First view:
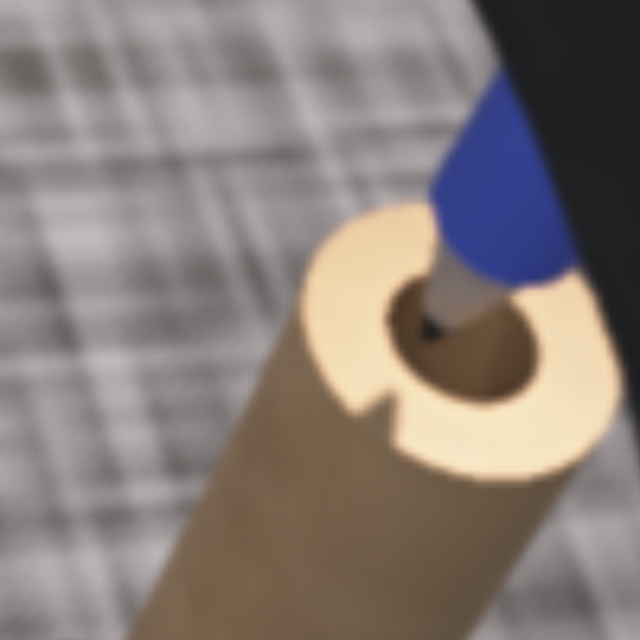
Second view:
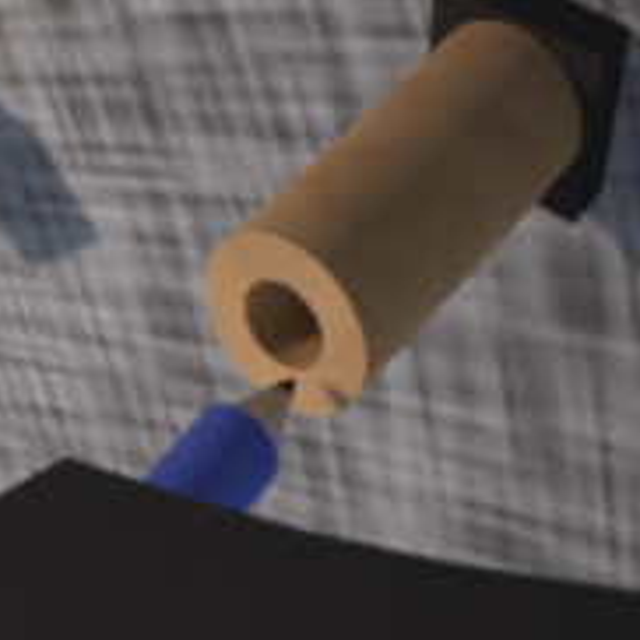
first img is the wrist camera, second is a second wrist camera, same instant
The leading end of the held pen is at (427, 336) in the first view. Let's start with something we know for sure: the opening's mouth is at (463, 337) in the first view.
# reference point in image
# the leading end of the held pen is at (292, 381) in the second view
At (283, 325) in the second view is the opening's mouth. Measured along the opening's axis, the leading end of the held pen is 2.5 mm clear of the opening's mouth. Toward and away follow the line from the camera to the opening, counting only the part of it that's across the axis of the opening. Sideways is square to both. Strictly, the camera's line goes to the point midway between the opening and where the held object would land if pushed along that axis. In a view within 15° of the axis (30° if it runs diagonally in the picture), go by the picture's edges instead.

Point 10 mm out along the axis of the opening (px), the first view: (535, 203)
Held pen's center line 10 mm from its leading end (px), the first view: (506, 217)
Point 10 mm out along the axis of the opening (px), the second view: (219, 385)
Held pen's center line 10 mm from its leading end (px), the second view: (237, 446)
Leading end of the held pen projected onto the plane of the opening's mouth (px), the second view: (307, 366)
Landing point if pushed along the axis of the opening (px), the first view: (410, 368)
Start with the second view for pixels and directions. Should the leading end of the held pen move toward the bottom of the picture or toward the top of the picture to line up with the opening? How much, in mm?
Up, 3.8 mm
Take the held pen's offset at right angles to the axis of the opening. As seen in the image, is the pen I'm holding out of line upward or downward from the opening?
downward
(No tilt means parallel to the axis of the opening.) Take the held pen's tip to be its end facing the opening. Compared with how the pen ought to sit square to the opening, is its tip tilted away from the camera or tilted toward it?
Away from the camera
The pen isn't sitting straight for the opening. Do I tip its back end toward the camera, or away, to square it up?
Away
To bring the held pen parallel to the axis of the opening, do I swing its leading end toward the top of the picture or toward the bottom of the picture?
Down
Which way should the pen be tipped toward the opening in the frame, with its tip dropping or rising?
dropping
